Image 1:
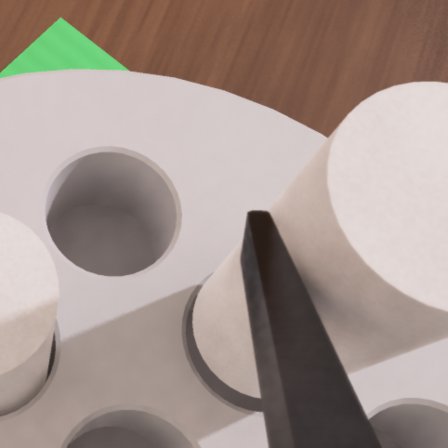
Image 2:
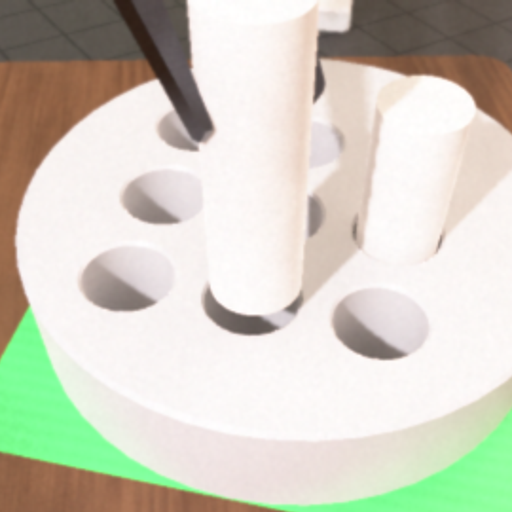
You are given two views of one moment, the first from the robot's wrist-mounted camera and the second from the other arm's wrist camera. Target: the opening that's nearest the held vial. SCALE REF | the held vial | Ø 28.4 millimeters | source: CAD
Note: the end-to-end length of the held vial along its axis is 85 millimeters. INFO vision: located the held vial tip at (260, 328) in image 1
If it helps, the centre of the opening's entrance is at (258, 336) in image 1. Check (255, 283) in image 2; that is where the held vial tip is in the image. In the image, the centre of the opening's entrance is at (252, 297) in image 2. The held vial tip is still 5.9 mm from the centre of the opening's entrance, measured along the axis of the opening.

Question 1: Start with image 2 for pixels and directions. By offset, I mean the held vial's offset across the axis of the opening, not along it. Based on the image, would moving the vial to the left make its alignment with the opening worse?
No
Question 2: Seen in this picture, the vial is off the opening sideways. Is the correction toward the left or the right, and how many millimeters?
Toward the left, 1.2 mm
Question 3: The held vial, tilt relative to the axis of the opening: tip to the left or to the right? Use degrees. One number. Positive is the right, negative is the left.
+1
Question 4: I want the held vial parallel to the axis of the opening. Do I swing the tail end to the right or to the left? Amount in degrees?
1 degree right
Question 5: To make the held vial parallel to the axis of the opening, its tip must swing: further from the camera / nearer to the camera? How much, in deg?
1 degree further
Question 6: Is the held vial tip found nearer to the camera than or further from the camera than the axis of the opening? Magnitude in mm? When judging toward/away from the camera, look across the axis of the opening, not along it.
0.1 mm nearer
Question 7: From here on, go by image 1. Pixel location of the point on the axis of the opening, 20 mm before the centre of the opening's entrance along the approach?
(284, 316)
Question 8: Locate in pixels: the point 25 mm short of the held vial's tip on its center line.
(296, 302)
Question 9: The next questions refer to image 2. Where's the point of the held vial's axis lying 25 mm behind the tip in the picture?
(255, 218)
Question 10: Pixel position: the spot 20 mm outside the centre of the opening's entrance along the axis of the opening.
(251, 248)
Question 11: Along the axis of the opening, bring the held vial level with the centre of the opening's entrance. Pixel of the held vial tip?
(255, 297)
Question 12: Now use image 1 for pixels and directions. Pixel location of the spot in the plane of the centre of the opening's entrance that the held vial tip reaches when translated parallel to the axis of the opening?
(253, 333)
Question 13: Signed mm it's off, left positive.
1.0 mm
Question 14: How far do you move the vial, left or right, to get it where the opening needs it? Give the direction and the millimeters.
1.0 mm right
